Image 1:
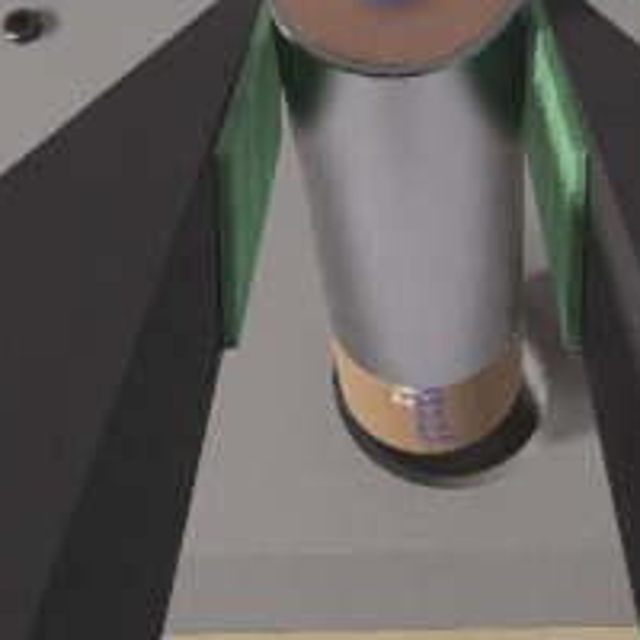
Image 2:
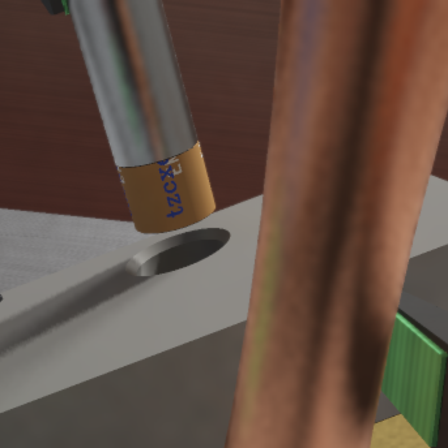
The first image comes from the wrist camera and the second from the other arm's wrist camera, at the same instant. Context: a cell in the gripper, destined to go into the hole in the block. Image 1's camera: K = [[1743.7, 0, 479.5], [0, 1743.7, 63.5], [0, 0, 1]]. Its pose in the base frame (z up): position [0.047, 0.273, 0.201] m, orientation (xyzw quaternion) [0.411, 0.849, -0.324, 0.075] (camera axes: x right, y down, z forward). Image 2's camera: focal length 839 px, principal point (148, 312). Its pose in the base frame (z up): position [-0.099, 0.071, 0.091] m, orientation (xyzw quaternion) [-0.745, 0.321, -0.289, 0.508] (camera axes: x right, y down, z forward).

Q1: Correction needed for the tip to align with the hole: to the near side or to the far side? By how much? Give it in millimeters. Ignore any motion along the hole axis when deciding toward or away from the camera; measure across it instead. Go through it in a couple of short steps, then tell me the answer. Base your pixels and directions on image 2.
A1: Image 2: tip at (175, 218), hole at (177, 251)
Image 1: tip at (431, 367), hole at (451, 375)
Let g be the gap along the axis, d the offset away from image 2's camera, and s the offset to the right in image 2
s ≈ 2.0 mm
In image 2 it looks 7.0 mm out along the axis: 0.95 g + 0.3 d = 7.0
In image 1 it looks 0.6 mm out along the axis: 0.39 g - 0.92 d = 0.6
Solving: g = 6.7 mm, d = 2.2 mm
=> near side, 2.2 mm
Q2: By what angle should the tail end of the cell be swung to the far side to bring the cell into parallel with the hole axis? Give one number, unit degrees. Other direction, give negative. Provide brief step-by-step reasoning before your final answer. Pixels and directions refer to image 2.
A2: If it were straight, the cell would be seen about 75° from end-on
It's seen about 73° from end-on
Its tail end leans 75 - 73 = 2° to the near side, so its tip points to the far side
=> +2
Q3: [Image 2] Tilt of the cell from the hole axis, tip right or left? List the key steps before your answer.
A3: Tip at (175, 218)
30 mm back along its center line: (137, 84)
If it were straight, that would be at (129, 86)
The difference has a component of 7.9 px right
At about 4.84 px/mm, that's 7.9 / 4.84 = 1.6 mm
Its tail end leans asin(1.6 / 30) = 3° that way, so its tip points left
=> left
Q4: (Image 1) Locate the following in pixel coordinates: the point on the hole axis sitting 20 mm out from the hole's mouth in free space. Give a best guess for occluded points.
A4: (456, 291)
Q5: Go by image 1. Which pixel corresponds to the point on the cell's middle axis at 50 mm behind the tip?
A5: (405, 87)
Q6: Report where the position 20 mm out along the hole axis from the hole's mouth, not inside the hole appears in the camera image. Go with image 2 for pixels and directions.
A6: (147, 166)
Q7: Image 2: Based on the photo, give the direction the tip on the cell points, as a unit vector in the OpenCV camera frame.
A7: [0.27, 0.88, 0.39]
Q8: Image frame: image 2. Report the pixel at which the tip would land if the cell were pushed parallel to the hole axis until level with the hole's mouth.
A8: (184, 245)
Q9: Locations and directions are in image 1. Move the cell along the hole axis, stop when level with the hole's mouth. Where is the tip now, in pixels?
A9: (430, 393)
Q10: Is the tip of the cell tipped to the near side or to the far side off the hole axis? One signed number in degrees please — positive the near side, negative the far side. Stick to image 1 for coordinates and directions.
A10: +2
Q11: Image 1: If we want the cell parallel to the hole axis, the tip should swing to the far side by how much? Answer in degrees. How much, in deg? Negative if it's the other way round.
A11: +2
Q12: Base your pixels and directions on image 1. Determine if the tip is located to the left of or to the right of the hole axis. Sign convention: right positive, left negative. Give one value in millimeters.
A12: -2.0
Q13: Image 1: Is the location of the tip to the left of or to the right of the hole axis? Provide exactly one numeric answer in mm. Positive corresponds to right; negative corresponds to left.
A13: -2.0
